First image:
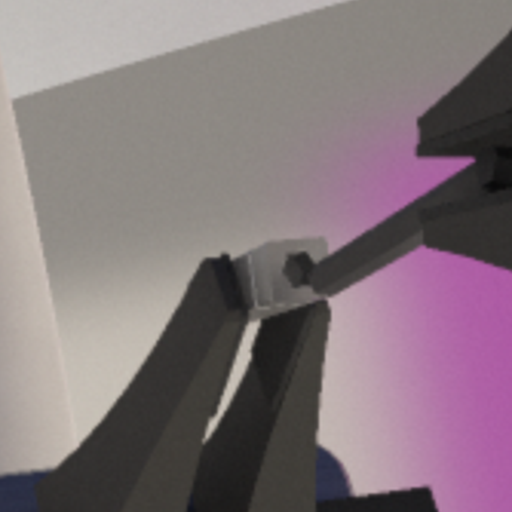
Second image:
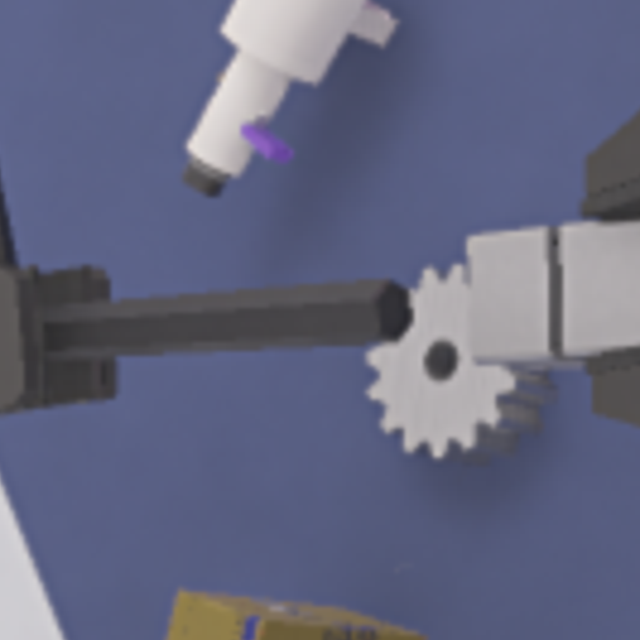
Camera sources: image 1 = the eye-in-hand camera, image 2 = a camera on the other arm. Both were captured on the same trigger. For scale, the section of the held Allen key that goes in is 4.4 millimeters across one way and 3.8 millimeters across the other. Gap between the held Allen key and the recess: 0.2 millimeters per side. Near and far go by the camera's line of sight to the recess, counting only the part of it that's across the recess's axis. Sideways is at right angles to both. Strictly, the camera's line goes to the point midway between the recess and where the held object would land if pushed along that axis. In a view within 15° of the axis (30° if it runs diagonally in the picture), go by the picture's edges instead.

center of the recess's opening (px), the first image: [300, 268]
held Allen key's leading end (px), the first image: [323, 280]
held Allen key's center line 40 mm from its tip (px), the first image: [479, 185]
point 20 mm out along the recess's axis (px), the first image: [361, 243]
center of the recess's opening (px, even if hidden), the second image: [504, 303]
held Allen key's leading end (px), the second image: [395, 310]
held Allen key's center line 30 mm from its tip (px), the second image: [119, 328]
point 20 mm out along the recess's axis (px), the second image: [281, 324]
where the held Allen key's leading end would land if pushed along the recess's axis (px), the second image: [481, 302]
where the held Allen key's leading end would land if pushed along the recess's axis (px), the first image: [302, 288]

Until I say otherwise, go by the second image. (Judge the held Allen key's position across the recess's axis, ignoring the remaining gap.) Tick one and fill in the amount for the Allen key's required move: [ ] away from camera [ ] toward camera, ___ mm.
Away from camera, 2 mm

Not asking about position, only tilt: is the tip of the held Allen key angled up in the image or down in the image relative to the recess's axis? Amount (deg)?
down, 1 deg

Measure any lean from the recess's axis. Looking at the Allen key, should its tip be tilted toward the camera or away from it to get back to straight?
away
